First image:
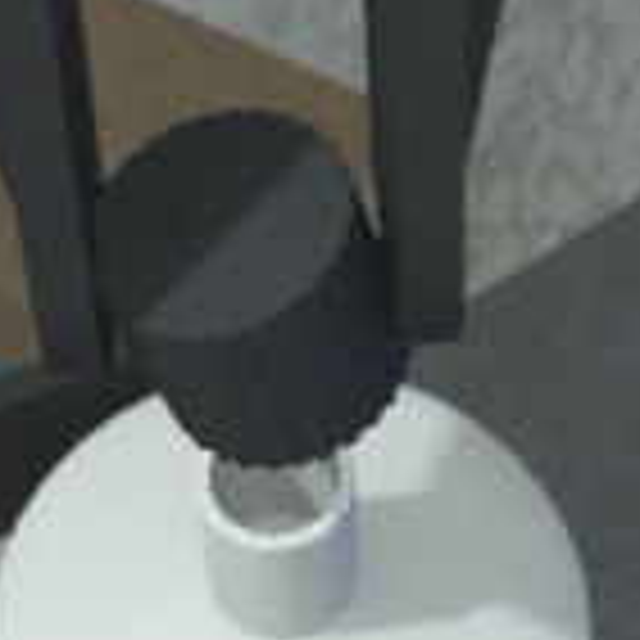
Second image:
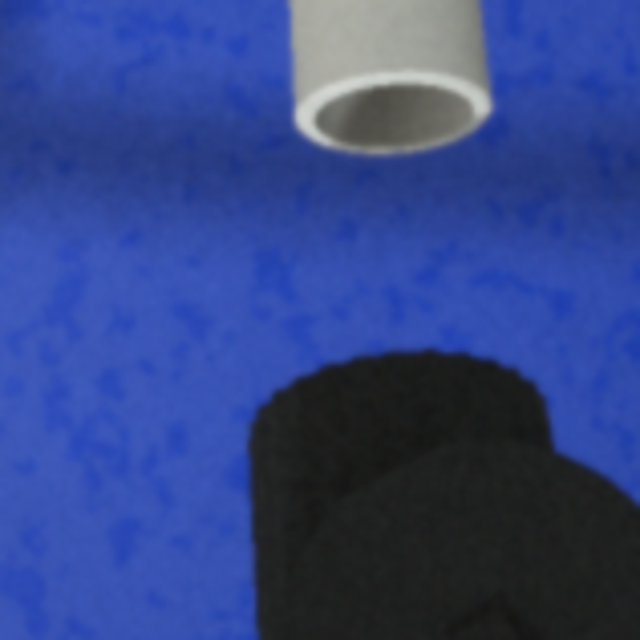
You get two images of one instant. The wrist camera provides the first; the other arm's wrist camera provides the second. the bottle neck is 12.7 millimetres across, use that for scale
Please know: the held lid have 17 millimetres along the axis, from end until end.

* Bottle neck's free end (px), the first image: (274, 476)
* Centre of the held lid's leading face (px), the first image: (287, 358)
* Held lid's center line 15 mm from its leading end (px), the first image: (224, 237)
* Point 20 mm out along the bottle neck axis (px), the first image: (263, 340)
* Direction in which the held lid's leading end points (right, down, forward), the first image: [0.32, 0.52, 0.79]
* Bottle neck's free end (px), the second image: (393, 116)
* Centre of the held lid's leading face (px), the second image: (398, 427)
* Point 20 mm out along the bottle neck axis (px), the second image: (418, 434)
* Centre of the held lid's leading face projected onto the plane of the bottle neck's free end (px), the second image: (376, 127)
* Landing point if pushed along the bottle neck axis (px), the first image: (295, 487)
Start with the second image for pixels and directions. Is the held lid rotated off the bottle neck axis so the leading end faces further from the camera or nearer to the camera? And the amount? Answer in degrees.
Further, 13.4°
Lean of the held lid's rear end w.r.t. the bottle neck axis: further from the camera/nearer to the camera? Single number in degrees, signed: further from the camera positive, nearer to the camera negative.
-13.4
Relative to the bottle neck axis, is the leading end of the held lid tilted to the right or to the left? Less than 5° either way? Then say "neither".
neither
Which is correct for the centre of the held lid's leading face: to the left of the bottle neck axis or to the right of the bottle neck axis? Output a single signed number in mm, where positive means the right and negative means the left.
-1
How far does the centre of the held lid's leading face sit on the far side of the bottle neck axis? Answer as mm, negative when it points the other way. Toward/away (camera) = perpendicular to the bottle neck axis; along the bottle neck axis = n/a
2
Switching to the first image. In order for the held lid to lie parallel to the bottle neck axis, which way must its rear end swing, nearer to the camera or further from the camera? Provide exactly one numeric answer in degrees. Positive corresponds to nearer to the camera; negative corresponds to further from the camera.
1.4
